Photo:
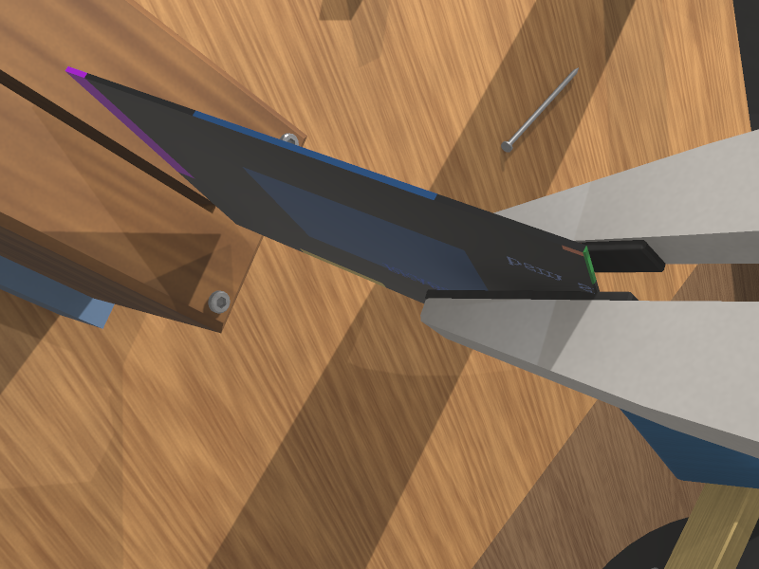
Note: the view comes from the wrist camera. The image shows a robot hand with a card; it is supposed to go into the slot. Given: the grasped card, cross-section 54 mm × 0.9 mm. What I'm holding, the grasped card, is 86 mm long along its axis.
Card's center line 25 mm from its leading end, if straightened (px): (244, 157)
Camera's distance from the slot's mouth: 16.3 cm
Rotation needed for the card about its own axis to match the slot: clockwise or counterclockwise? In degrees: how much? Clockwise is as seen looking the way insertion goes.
3° counterclockwise
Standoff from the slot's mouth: 11.0 mm
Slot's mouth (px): (103, 140)
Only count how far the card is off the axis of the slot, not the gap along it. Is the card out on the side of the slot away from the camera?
Yes
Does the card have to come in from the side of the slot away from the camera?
Yes
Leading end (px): (164, 157)
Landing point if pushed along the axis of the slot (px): (134, 157)
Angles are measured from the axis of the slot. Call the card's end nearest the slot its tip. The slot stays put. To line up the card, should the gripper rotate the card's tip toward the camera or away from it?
Rotate the tip 13° away from the camera.
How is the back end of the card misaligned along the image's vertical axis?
Tilted down
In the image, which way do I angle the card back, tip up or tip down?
Tip down
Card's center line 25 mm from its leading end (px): (267, 197)
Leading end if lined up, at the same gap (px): (132, 139)
